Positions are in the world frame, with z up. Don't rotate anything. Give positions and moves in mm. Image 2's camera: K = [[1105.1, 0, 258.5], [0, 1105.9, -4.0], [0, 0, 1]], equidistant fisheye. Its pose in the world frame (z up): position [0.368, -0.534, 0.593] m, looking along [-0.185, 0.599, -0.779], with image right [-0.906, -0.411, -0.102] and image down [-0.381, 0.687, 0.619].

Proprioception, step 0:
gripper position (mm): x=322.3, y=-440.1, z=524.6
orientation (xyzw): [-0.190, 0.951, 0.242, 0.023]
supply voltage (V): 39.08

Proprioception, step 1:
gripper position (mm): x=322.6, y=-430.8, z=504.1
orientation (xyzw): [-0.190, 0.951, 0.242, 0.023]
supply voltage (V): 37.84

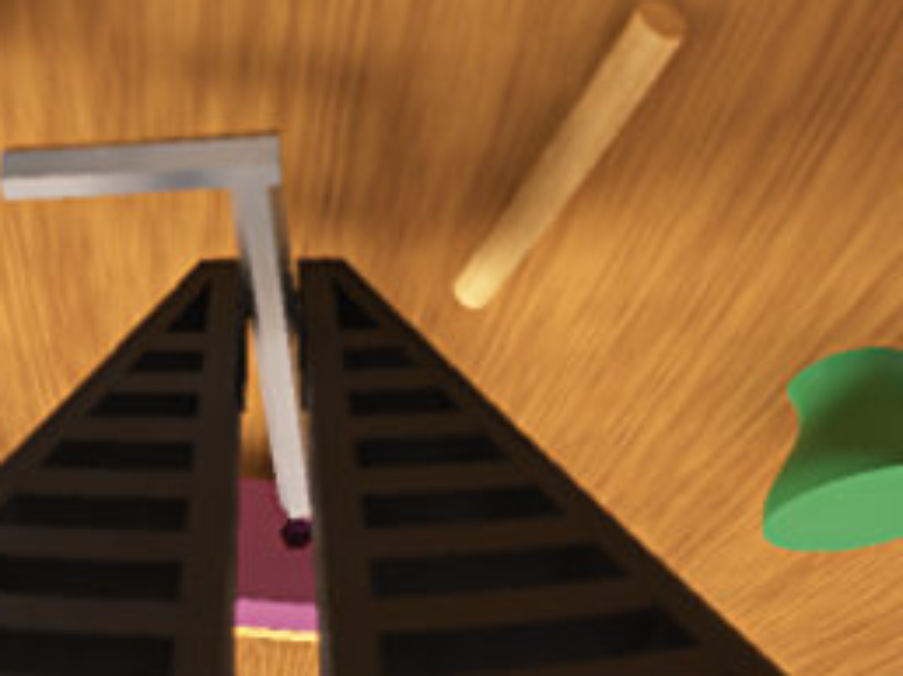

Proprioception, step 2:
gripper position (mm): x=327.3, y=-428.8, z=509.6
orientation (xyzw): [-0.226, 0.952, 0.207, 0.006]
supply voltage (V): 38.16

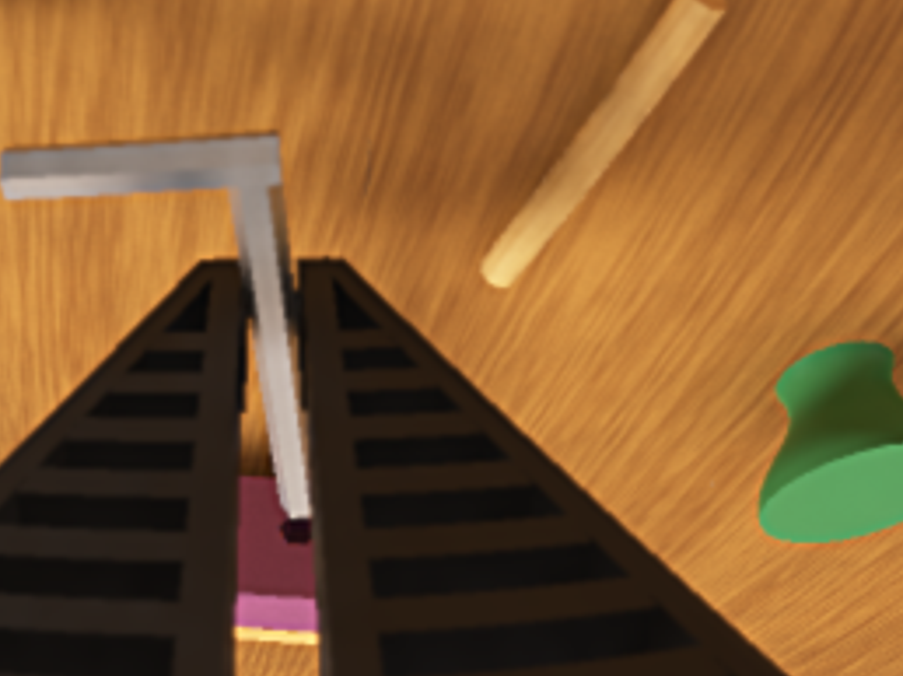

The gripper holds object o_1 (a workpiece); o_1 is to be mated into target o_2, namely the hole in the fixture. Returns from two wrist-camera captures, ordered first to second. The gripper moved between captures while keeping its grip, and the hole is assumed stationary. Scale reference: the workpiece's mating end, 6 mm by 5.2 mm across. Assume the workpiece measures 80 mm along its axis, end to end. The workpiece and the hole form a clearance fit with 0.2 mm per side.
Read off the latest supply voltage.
38.16 V

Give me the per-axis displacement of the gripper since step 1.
x=4.7, y=2.0, z=5.5

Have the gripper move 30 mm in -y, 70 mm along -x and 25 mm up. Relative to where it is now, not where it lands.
x=-70.0, y=-30.0, z=25.0
